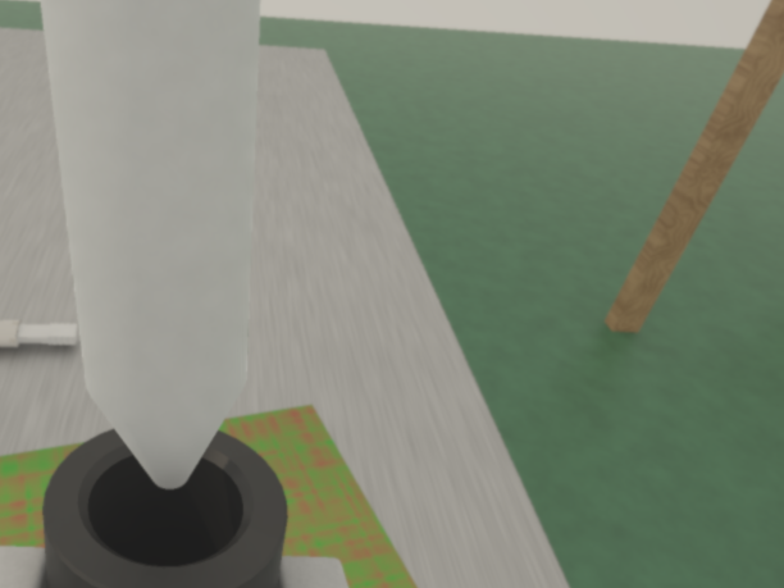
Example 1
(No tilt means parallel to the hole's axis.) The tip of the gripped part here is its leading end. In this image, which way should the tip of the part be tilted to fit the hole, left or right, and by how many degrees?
Left, 4 degrees
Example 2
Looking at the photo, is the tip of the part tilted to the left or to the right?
To the right.
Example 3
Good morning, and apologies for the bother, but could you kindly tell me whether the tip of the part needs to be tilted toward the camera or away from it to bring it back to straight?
Toward
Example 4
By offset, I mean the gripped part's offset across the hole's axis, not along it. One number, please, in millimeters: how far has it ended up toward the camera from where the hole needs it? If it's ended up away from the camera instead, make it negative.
-2 mm
